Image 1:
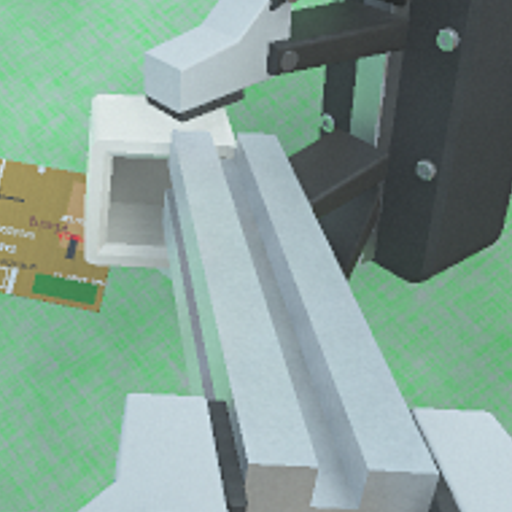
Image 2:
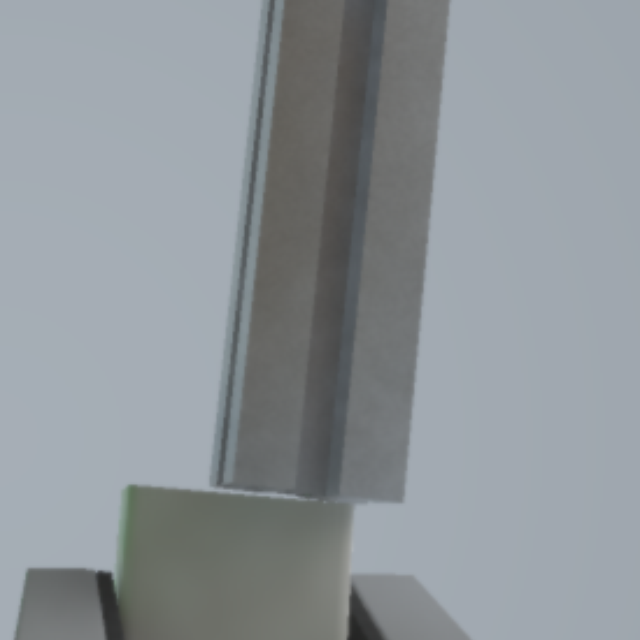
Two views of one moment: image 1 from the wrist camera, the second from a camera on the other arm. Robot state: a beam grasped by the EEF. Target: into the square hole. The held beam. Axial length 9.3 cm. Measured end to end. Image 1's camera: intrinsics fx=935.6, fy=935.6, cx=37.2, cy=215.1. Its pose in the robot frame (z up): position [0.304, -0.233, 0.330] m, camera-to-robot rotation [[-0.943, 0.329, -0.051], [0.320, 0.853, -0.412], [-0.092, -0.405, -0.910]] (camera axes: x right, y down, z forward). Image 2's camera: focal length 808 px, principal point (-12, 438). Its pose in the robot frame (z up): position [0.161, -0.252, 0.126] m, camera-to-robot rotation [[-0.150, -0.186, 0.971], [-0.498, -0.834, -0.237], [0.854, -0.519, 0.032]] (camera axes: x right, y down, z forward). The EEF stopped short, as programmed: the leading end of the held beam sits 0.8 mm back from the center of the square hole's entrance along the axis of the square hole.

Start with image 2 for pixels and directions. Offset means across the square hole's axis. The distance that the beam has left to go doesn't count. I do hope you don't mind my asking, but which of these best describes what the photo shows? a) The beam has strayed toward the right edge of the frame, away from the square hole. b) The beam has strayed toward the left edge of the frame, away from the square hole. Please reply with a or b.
a
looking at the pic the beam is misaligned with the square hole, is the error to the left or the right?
to the right
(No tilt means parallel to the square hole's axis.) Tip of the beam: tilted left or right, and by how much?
Left by 2°
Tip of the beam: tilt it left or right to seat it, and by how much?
Right by 2°
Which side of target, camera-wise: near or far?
Near.
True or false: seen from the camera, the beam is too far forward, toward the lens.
True
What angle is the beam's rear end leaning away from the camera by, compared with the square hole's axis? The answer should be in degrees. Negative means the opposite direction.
0
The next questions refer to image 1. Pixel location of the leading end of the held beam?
(217, 178)
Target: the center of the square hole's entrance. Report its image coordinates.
(159, 207)
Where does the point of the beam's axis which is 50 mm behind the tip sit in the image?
(260, 319)
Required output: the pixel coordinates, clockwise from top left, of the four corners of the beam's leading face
(172, 129), (275, 134), (260, 225), (162, 221)
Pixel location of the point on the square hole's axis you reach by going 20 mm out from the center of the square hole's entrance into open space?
(166, 259)
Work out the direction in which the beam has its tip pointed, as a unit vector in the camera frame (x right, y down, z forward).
[0.04, -0.46, 0.89]
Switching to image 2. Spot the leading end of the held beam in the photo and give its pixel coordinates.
(296, 494)
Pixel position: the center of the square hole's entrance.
(224, 496)
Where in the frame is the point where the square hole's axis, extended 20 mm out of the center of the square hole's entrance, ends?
(233, 364)
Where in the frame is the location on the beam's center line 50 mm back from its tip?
(332, 135)
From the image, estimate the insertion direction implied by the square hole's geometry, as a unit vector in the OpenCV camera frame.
[-0.09, 0.99, -0.08]
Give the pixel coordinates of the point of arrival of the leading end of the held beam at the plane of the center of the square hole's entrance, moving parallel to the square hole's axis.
(295, 500)
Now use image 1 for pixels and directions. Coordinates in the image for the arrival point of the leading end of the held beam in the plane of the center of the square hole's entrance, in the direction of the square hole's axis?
(216, 177)
